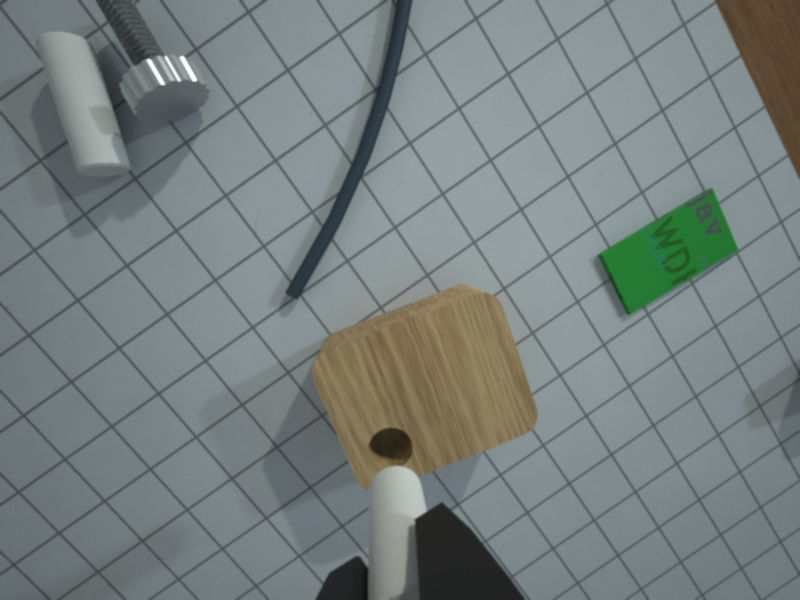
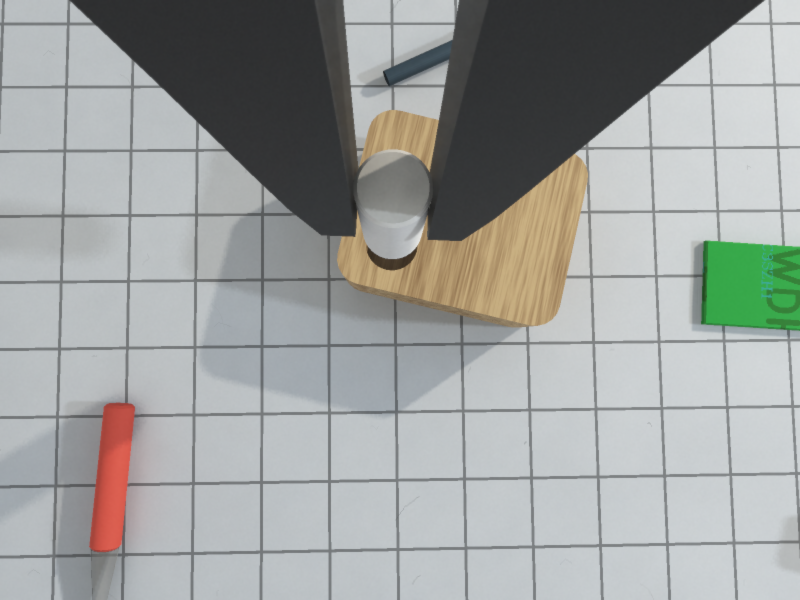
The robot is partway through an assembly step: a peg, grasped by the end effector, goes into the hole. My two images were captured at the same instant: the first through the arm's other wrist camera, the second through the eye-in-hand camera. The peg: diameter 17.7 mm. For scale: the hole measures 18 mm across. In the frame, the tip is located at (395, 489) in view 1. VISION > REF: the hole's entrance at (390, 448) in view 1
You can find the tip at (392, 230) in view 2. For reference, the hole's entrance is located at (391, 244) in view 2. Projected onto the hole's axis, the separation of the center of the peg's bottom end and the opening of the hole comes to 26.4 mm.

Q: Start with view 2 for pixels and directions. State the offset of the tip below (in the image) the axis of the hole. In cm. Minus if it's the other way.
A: 0.00
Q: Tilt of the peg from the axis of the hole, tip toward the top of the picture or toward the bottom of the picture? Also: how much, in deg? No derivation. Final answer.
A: down, 1°
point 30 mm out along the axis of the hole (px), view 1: (395, 495)
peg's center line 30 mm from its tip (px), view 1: (402, 559)
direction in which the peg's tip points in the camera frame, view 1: [-0.07, -0.13, 0.99]
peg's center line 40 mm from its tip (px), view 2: (393, 196)
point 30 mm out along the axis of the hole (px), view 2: (392, 228)
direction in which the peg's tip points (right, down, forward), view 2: [-0.02, 0.08, 1.00]
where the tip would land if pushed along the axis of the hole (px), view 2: (391, 244)
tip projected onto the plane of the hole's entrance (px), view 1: (390, 448)
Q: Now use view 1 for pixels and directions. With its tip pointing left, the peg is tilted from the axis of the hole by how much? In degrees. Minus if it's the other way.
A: 0
